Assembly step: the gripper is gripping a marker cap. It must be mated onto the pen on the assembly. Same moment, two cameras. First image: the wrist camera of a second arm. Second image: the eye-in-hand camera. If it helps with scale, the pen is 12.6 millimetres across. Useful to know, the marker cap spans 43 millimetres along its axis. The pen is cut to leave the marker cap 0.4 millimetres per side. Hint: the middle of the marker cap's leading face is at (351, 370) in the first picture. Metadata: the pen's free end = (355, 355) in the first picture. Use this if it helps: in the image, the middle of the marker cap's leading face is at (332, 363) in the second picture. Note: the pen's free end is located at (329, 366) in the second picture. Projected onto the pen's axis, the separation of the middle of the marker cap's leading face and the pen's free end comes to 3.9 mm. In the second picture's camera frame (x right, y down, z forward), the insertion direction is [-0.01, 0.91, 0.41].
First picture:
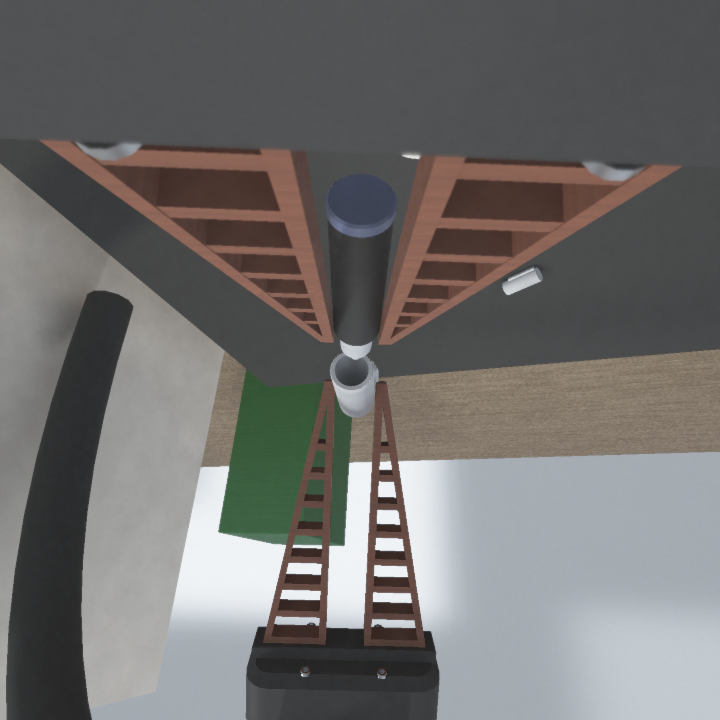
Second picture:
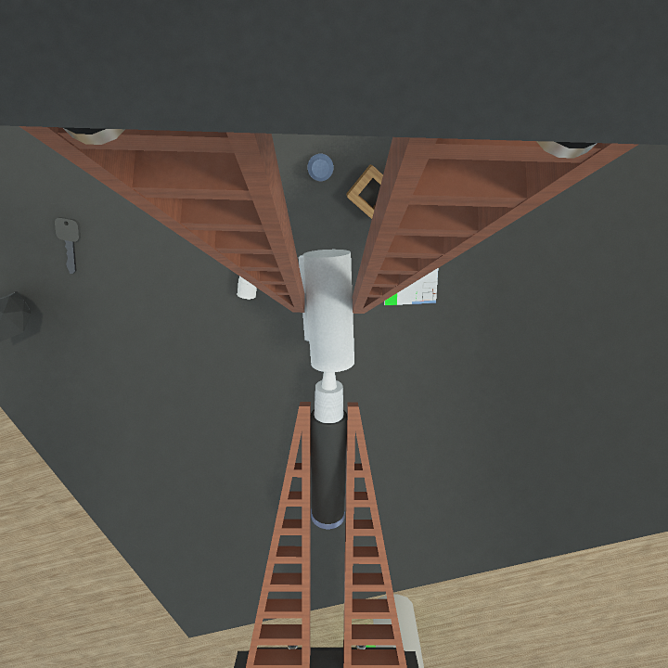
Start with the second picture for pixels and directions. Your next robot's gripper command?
Tilt the marker cap's rear end 3.5° to the right and 3.8° toward the viewer, pivoting on its leading end. Move the marker cap 1 mm to the left and 5 mm away from the viewer. Then guide it straight on.

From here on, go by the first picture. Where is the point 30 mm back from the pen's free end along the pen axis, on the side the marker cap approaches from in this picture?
(354, 384)

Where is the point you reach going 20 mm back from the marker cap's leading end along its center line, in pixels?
(354, 385)

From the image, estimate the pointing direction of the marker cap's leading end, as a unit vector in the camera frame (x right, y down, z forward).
[-0.04, -0.36, -0.93]

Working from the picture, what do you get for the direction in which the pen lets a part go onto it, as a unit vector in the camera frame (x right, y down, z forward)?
[0.02, -0.42, -0.91]

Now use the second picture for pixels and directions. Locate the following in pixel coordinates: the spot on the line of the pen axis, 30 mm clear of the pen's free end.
(329, 295)

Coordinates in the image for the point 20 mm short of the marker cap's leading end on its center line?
(330, 314)

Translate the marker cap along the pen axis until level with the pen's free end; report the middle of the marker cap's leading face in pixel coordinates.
(332, 371)

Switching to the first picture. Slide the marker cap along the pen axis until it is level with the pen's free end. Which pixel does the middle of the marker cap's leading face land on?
(351, 366)
